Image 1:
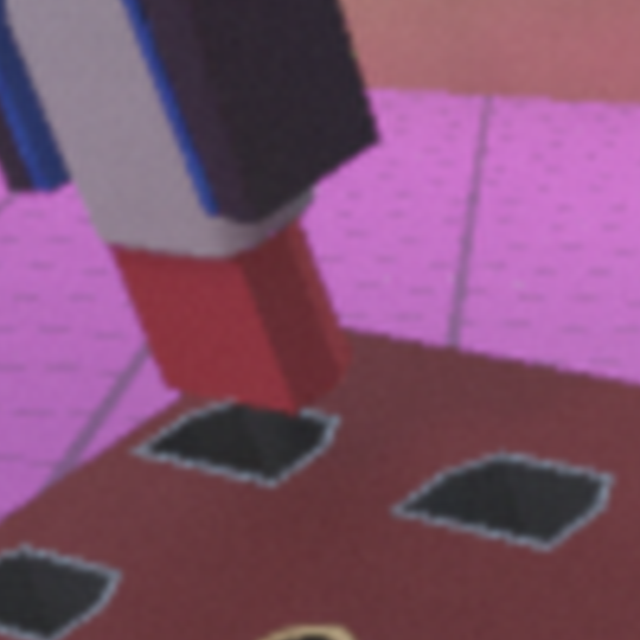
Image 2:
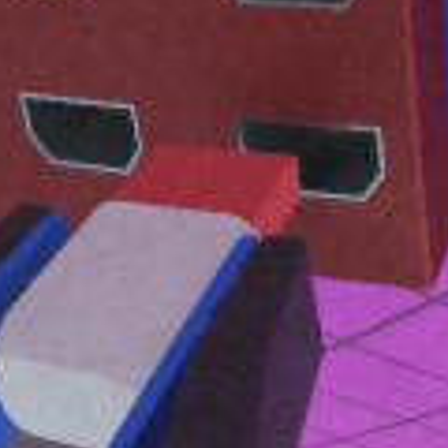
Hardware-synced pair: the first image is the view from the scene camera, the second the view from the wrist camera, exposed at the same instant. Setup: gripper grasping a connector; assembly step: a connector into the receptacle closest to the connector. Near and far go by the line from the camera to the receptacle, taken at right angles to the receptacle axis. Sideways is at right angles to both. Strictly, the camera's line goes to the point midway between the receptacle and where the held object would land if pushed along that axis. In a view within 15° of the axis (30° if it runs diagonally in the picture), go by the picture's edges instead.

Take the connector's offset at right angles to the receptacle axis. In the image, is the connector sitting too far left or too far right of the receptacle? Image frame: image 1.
Right

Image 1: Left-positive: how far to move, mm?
3.9 mm

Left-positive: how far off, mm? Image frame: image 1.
-3.9 mm

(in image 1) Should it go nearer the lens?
No

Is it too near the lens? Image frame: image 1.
Yes

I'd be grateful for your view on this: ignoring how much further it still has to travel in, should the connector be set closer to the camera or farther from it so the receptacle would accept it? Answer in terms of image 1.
farther
